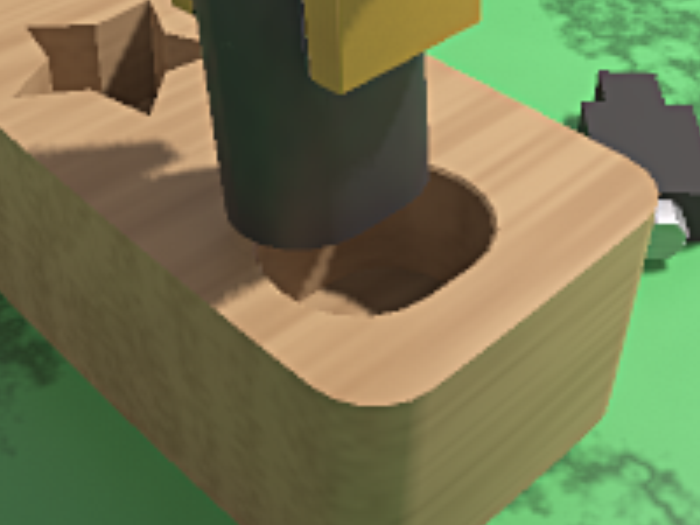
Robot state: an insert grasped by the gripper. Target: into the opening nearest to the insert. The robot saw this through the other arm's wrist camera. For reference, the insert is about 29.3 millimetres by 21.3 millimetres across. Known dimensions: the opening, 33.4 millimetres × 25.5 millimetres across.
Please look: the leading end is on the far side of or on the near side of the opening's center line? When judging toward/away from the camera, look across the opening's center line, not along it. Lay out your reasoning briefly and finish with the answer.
Leading end at (328, 186), opening at (377, 231)
Gap along the axis ≈ 3.2 mm
Pushed straight in, it lands at (328, 204)
Its miss has a component of 25.2 px to the far side
Scale that way ≈ 4.72 px/mm
Offset = 25.2 / 4.72 = 5.3 mm
So: far side
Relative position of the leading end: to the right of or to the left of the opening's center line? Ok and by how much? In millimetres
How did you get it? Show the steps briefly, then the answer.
Leading end at (328, 186), opening at (377, 231)
Gap along the axis ≈ 3.2 mm
Pushed straight in, it lands at (328, 204)
Its miss has a component of 50.2 px left
Scale that way ≈ 7.5 px/mm
Offset = 50.2 / 7.5 = 6.7 mm
So: left, 6.7 mm
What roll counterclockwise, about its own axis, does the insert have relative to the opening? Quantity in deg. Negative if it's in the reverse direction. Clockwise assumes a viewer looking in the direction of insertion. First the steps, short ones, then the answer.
Across its leading end, its midline runs from (243, 234) to (406, 142)
Matched to the opening, that would run from (246, 236) to (402, 140)
So it's rolled about 3° clockwise
So: -3
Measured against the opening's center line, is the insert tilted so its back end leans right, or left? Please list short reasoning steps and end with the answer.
Leading end at (328, 186)
10 mm back along its center line: (322, 123)
If it were straight, that would be at (329, 125)
The difference has a component of 7.1 px left
At about 7.75 px/mm, that's 7.1 / 7.75 = 0.9 mm
Its back end leans asin(0.9 / 10) = 5° that way, so its leading end points right
So: left
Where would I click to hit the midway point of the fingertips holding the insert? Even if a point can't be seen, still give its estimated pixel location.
(320, 12)
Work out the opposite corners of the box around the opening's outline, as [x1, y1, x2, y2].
[258, 162, 492, 312]
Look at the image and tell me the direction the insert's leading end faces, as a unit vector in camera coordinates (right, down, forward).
[0.08, 0.88, 0.47]
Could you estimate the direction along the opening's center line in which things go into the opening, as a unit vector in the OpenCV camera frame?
[-0.01, 0.86, 0.50]
